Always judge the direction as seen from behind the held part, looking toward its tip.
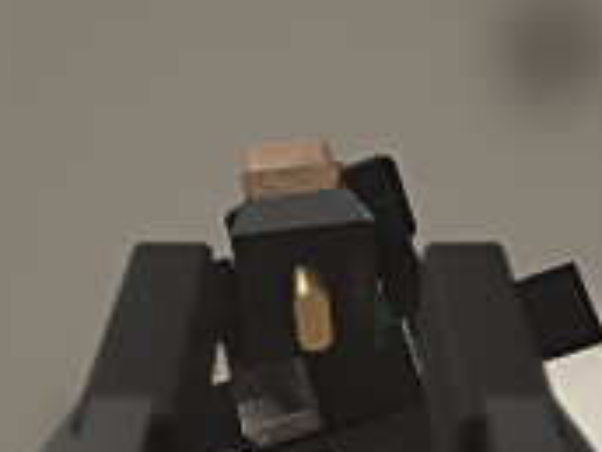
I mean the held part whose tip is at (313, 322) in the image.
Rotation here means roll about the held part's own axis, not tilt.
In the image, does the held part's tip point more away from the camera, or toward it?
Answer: Toward
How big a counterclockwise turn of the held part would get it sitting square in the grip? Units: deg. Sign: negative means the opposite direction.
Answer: -13.7
